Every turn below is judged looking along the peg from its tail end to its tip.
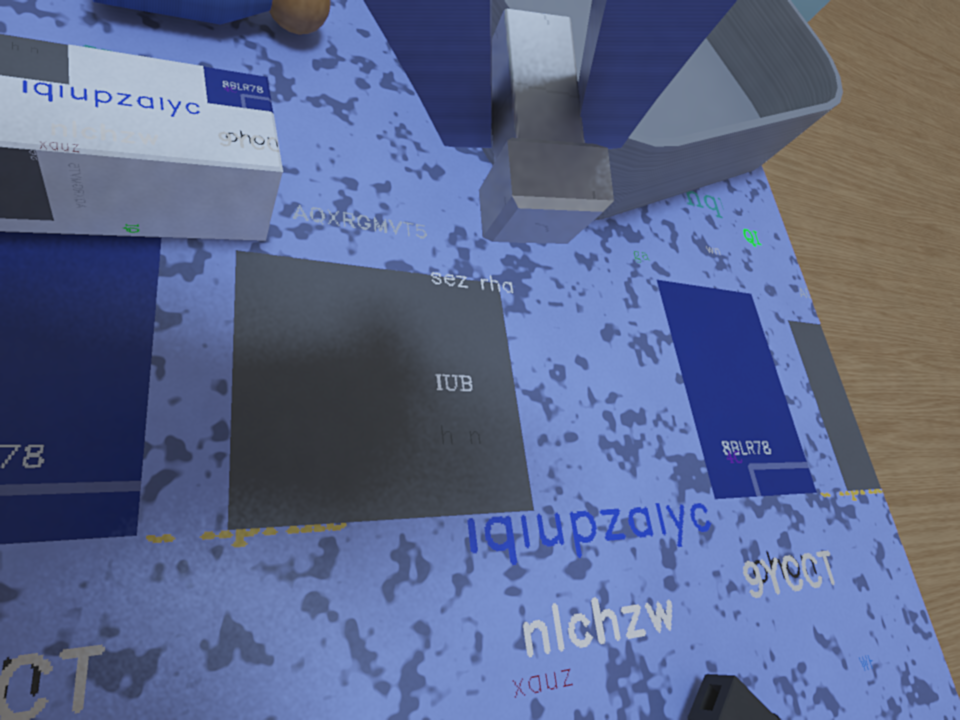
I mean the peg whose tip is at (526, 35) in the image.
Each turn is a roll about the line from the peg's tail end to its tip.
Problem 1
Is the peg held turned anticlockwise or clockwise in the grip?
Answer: clockwise
